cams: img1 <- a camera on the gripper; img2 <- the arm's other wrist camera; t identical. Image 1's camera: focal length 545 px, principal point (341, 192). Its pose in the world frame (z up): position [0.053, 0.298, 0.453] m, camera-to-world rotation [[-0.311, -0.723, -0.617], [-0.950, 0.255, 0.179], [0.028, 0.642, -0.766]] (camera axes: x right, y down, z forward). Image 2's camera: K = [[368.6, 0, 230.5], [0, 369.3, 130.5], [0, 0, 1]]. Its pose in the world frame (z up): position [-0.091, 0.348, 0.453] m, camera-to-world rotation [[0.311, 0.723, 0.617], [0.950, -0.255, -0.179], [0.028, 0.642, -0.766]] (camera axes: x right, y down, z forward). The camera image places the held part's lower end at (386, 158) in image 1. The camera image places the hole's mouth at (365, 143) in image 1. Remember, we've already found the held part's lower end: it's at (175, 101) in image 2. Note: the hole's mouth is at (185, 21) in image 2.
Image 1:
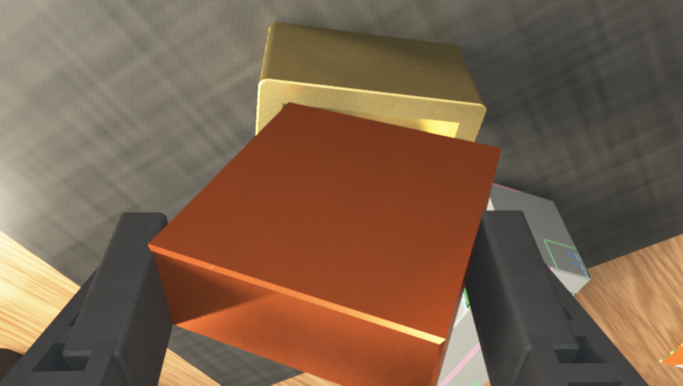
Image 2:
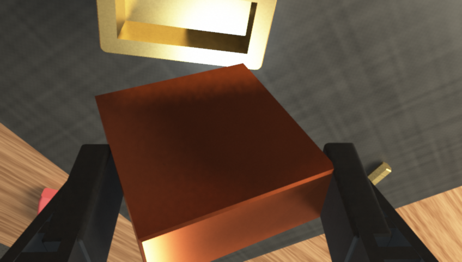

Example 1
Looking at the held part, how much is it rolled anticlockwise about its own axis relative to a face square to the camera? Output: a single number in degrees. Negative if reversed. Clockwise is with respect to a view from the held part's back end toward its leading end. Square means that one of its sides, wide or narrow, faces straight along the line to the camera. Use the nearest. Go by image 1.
21

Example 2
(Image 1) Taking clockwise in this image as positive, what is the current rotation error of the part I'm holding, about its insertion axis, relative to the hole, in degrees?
-7°

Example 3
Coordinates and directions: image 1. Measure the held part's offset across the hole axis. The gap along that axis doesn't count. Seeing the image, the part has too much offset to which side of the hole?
The right

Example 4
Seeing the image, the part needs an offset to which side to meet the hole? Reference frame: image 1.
The left

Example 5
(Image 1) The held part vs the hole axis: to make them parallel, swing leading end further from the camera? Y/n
no

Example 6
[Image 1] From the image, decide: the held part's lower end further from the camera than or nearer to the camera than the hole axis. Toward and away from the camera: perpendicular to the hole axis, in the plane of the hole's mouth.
nearer

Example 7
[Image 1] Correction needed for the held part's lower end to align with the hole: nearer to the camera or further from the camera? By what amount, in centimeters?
1.57 cm further

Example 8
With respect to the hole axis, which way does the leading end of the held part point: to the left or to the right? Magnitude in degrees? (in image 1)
22 deg right

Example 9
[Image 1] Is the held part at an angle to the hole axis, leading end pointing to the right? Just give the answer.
yes
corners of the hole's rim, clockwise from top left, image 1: (282, 103), (459, 123), (440, 179), (276, 163)
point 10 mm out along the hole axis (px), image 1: (368, 163)
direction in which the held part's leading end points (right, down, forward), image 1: [0.37, -0.57, 0.74]
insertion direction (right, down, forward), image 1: [-0.03, -0.64, 0.77]
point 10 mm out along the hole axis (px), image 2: (183, 32)
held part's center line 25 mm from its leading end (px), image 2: (201, 148)
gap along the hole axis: 2.98 cm
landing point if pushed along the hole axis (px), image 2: (182, 59)
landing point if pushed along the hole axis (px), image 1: (377, 96)
